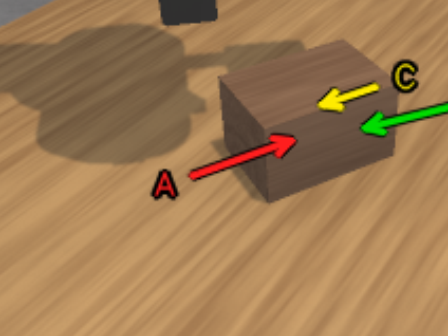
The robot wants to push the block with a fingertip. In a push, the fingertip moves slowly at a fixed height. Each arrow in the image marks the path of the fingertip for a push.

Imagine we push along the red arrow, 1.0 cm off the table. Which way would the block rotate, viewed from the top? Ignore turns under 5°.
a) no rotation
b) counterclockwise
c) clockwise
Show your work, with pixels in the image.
The push goes from (192, 175) to (291, 140).
In the image, it goes mostly right.
The center of mass is at (308, 116). Projected to the push's height, it's at (308, 135).
The push's line passes through the center of mass.
Pushing right, through the center of mass, slides it with almost no turn.
Answer: a
